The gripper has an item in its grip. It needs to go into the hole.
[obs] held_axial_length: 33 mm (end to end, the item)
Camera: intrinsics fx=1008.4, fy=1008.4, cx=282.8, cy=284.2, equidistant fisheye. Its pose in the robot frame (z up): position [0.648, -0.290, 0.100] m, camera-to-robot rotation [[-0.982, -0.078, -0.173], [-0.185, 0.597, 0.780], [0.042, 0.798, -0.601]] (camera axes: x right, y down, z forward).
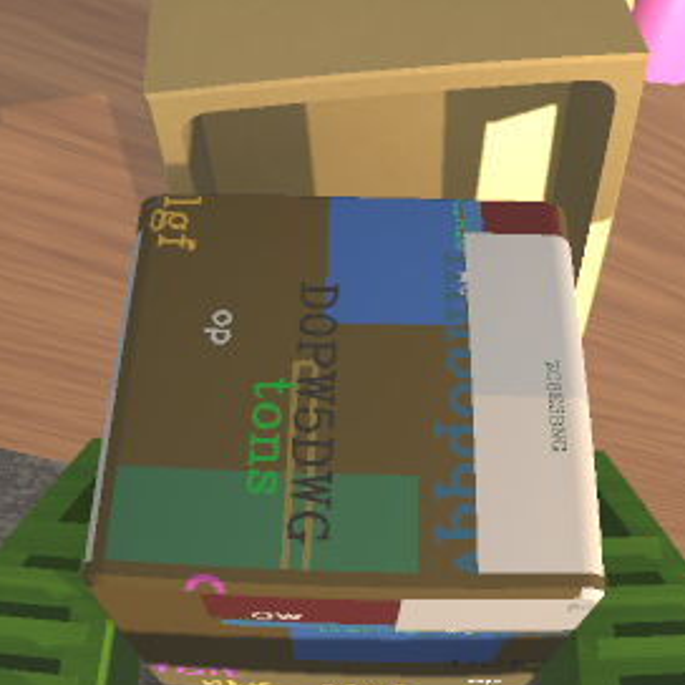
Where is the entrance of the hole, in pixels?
(403,237)
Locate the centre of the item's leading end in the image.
(351,310)
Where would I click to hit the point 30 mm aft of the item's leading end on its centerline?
(342,615)
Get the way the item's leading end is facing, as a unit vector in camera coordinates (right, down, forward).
[0.06, -0.83, 0.56]
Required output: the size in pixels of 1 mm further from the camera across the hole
6.6
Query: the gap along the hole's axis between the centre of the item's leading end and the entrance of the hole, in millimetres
4.5 mm
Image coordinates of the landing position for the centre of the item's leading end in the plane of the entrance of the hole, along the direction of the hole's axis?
(347,273)
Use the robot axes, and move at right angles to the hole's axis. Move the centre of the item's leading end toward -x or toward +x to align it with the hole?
-x
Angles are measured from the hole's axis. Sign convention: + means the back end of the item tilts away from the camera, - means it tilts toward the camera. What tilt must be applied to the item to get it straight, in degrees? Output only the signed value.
-2.2
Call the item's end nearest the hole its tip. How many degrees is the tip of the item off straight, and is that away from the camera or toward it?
2.2°, toward the camera
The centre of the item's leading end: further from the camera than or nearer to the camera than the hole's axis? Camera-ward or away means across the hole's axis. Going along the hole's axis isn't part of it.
Further
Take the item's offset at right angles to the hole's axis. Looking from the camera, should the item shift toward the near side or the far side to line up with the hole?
Near side
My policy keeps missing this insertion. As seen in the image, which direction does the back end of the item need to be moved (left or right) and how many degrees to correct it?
Right, 6.0 degrees
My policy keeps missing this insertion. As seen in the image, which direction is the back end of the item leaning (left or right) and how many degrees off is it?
Left, 6.0 degrees
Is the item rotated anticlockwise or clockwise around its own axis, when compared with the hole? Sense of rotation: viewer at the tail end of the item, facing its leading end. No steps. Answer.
Clockwise
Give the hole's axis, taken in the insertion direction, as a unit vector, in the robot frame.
[0.00, 0.00, -1.00]
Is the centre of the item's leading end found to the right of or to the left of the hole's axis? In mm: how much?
Left, 5.8 mm
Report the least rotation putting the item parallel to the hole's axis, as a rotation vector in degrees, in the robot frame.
[4, -5, 0]
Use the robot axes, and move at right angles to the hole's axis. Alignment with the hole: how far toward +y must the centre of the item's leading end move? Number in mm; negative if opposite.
-6.2
